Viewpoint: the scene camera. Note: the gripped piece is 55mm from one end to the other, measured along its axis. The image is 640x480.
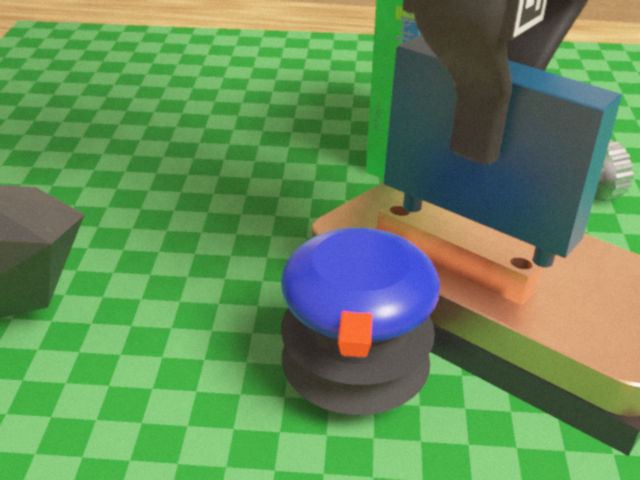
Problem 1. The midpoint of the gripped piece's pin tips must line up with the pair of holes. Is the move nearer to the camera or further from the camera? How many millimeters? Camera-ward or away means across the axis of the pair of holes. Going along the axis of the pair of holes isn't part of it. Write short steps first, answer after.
Leading end at [474, 234], pair of holes at [458, 236]
Gap along the axis ≈ 7.5 mm
Pushed straight in, it lands at [470, 254]
Its miss has a component of 15.6 px nearer to the camera
Scale that way ≈ 1.54 px/mm
Offset = 15.6 / 1.54 = 10.1 mm
=> Further, 10.1 mm
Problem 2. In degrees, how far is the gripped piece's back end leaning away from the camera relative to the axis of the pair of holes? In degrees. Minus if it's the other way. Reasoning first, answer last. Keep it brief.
If it were straight, the gripped piece would be seen about 61° from end-on
It's seen about 56° from end-on
Its back end leans 61 - 56 = 5° nearer to the camera, so its leading end points further from the camera
=> -5
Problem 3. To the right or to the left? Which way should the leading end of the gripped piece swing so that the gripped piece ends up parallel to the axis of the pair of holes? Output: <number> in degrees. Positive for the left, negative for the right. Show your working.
Leading end at [474, 234]
20 mm back along its center line: [484, 179]
If it were straight, that would be at [486, 177]
The difference has a component of 2.2 px to the left
At about 3.4 px/mm, that's 2.2 / 3.4 = 0.6 mm
Its back end leans asin(0.6 / 20) = 2° that way, so its leading end points to the right
=> 2
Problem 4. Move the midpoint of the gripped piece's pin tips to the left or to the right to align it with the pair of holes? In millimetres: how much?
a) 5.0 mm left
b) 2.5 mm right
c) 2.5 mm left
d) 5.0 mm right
a
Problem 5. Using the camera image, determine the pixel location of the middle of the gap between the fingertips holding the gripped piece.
[488, 145]
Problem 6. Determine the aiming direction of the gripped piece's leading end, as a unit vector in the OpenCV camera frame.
[-0.03, 0.81, 0.58]
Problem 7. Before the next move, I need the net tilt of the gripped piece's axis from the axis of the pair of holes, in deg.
5°
